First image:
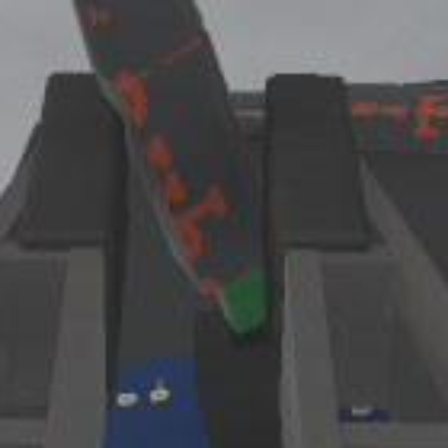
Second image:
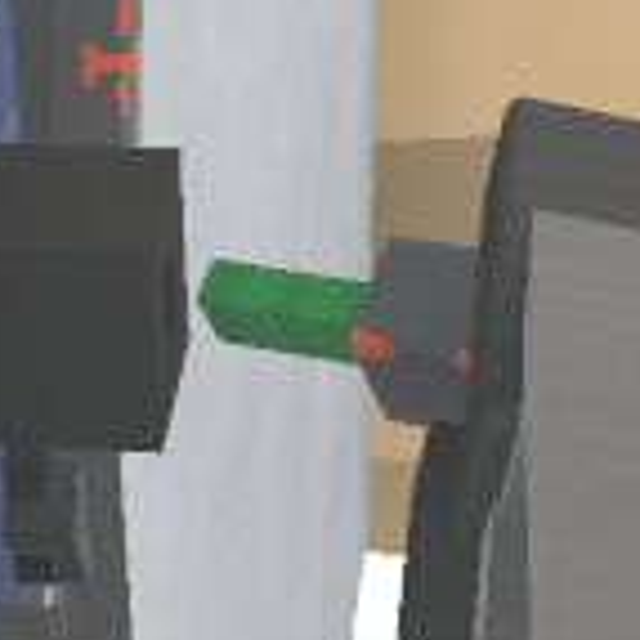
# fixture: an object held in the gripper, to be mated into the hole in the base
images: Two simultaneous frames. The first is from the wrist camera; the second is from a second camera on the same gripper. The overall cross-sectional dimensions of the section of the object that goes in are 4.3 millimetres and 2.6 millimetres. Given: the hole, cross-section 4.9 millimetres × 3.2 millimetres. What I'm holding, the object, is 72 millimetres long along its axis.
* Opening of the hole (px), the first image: (257, 334)
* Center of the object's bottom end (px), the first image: (251, 314)
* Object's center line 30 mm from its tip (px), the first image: (170, 104)
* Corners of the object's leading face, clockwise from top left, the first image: (226, 318), (263, 294), (277, 311), (239, 335)
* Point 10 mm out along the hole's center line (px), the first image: (240, 246)
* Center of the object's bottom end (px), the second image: (215, 300)
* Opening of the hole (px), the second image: (170, 299)
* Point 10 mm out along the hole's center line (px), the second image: (357, 306)
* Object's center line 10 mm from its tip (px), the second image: (387, 328)
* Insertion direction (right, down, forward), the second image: [-1.00, -0.04, -0.05]
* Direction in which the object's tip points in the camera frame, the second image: [-0.95, -0.16, 0.28]
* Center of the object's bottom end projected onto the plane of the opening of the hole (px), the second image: (170, 298)
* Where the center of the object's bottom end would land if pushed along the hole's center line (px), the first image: (255, 335)

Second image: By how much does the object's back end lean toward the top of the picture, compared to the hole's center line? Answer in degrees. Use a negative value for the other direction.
-6

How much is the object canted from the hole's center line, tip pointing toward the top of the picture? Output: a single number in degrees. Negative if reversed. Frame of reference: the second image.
6

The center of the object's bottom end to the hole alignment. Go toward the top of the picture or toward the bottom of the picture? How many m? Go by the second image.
Down, 0.0001 m

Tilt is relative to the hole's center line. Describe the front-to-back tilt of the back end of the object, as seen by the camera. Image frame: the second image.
Leaning toward the camera

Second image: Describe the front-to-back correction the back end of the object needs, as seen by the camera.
Leaning away from the camera

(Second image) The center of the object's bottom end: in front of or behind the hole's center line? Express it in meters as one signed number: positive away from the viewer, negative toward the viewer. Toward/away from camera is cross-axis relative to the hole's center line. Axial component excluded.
-0.0002

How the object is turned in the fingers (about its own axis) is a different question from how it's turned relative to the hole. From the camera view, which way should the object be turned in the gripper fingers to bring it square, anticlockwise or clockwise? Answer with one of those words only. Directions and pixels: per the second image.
clockwise

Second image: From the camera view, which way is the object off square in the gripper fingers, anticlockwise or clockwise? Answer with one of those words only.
anticlockwise

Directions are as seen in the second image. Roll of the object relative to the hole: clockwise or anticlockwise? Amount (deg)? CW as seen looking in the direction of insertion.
Anticlockwise, 26°

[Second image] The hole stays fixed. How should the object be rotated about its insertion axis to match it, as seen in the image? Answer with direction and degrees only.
clockwise 26 degrees

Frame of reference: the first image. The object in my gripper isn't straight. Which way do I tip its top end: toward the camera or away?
Away from the camera.

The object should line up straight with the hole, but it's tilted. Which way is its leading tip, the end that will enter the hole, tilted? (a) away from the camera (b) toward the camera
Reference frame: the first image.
a
